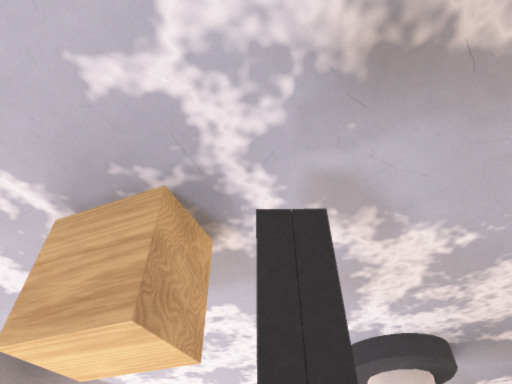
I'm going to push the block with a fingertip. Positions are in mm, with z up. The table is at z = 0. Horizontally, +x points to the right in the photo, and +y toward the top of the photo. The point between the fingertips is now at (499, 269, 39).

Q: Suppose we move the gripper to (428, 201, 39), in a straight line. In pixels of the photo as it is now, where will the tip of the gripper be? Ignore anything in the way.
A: (122, 319)

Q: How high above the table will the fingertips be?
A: 39 mm

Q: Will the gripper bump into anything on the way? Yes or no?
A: Yes

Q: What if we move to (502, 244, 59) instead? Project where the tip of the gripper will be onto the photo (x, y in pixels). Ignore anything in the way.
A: (296, 321)

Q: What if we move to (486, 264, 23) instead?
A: (248, 201)

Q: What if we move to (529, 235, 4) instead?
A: (345, 213)

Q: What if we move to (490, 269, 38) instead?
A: (261, 226)
